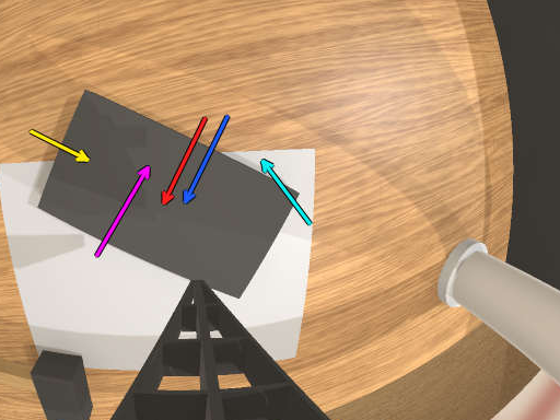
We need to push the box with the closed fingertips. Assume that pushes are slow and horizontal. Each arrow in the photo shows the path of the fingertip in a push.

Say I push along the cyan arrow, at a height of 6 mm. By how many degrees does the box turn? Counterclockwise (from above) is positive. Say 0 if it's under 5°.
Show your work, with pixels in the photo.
The push goes from [309, 223] to [263, 161].
In the photo, it goes mostly up.
The center of mass is at [166, 198].
The push's line passes right of the center of mass.
Pushing up, right of the center of mass, turns it counterclockwise.
Answer: 18
